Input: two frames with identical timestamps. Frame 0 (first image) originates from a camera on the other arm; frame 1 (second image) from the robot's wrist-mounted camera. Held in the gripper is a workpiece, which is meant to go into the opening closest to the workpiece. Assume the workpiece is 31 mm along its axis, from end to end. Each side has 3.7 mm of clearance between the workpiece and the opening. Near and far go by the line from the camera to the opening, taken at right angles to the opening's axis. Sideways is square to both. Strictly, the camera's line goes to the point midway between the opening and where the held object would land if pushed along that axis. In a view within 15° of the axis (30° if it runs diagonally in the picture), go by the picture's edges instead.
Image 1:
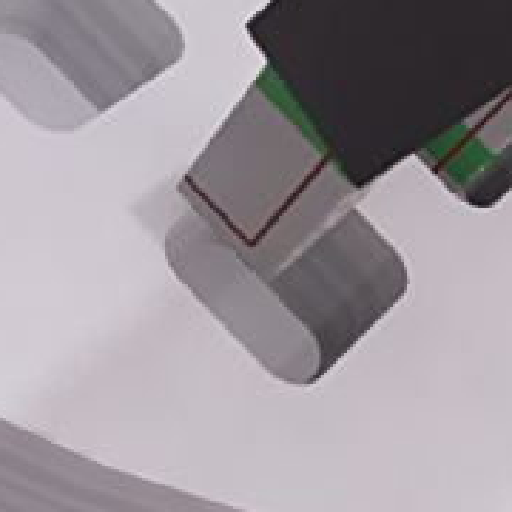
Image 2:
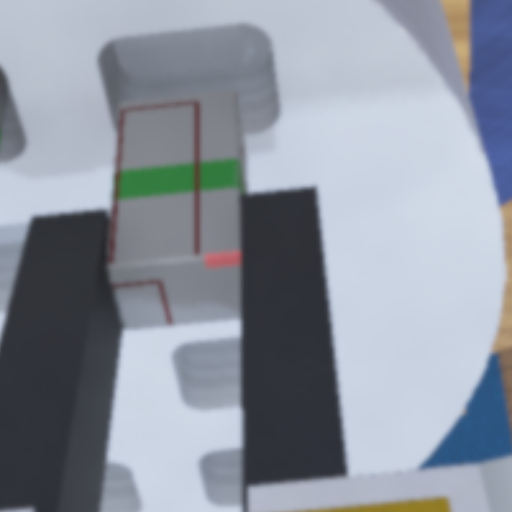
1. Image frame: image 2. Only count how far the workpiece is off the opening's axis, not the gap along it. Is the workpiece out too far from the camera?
Yes
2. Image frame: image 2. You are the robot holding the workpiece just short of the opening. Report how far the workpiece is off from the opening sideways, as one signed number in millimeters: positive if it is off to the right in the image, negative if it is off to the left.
-1 mm
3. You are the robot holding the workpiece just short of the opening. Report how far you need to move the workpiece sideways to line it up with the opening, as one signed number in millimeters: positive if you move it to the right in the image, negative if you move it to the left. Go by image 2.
+1 mm
